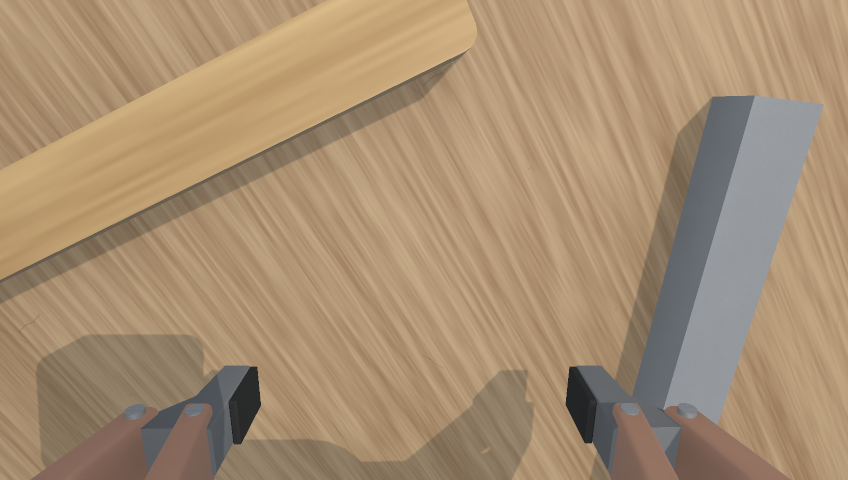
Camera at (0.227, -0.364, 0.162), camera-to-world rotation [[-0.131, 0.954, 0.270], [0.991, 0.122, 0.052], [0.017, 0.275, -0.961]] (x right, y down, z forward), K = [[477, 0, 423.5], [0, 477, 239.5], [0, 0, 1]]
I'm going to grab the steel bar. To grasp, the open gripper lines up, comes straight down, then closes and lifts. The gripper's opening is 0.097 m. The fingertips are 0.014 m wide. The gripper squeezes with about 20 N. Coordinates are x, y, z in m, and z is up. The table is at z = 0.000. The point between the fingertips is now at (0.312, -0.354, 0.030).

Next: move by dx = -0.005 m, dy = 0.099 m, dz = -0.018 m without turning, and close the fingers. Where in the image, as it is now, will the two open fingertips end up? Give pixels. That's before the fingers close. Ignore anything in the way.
(555, 375) and (822, 374)

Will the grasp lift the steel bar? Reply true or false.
true
